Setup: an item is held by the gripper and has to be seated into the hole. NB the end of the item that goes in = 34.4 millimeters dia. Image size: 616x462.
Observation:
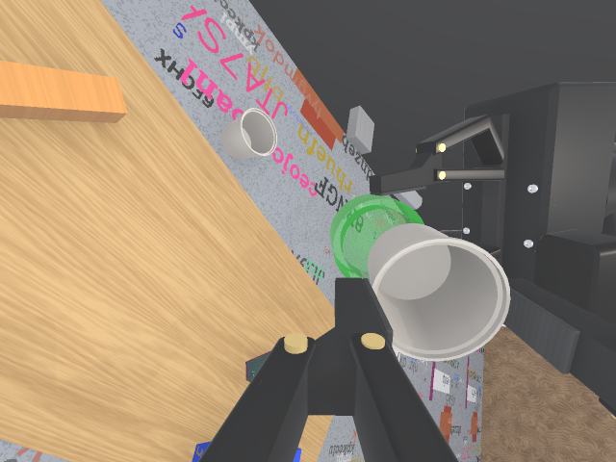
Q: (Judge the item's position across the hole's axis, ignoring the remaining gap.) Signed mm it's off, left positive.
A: -5 mm
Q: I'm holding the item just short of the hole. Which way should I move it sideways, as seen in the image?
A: Left.
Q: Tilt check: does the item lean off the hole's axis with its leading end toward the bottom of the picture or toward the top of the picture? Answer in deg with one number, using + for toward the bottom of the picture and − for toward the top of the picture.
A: -1
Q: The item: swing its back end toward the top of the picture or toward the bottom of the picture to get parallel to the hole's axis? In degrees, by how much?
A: 1° up
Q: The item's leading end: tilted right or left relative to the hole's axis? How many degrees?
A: 5° right
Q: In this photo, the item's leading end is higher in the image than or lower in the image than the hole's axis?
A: Higher
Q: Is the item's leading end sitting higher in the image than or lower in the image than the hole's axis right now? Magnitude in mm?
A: 1 mm higher
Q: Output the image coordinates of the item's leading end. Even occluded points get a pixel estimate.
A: (409, 263)
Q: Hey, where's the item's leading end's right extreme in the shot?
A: (452, 264)
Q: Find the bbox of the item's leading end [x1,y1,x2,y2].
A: [367, 223, 452, 300]
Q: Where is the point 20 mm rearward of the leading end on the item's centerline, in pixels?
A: (424, 284)
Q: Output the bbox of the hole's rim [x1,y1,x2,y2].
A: [342, 208, 418, 281]
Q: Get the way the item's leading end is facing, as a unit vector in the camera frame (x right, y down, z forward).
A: [0.09, -0.25, 0.96]
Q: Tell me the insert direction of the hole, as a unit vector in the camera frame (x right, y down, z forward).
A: [0.01, -0.23, 0.97]
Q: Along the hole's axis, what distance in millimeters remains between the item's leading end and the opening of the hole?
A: 29 mm
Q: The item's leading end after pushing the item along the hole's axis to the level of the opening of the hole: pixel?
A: (390, 244)
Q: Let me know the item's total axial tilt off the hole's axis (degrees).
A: 5
